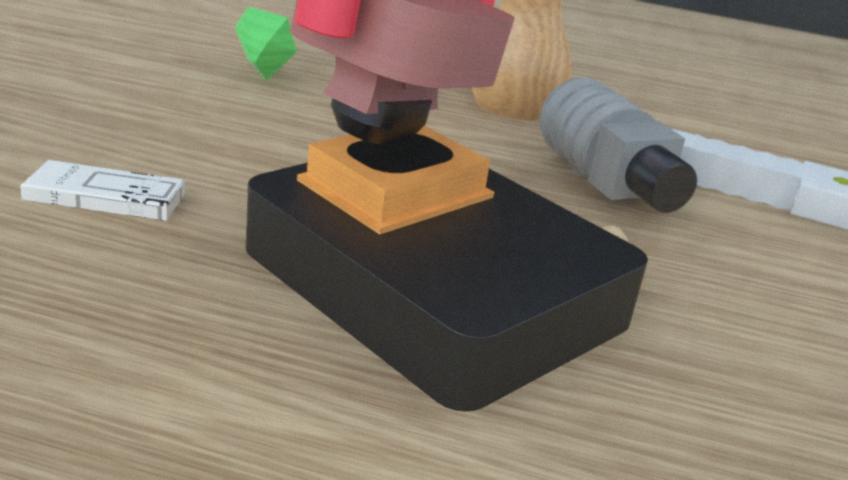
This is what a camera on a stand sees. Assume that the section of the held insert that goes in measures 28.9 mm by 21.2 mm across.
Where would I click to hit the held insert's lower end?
[374, 132]
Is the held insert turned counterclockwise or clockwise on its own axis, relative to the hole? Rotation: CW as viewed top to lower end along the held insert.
Counterclockwise
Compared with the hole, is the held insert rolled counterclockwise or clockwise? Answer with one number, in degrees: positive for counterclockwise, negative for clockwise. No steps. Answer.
10
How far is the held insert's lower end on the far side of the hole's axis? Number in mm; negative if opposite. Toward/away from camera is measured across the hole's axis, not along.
-5.1
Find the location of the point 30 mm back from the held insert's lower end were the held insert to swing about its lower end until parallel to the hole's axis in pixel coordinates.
[384, 30]
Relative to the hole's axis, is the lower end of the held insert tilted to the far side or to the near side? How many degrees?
Near side, 7°
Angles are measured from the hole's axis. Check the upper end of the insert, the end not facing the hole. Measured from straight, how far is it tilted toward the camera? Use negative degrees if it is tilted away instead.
-7°
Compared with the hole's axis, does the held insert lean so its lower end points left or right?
Left
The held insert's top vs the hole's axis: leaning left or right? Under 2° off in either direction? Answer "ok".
Right
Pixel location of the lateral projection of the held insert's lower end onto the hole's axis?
[403, 129]
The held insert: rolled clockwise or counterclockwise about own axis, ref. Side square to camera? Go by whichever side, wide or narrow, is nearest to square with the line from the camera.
Clockwise
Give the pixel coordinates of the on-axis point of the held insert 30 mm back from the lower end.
[401, 31]
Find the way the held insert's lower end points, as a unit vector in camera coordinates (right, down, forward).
[-0.27, 0.89, 0.35]
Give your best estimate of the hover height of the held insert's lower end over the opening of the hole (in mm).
7.2 mm
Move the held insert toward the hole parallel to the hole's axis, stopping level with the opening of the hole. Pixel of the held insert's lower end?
[371, 155]
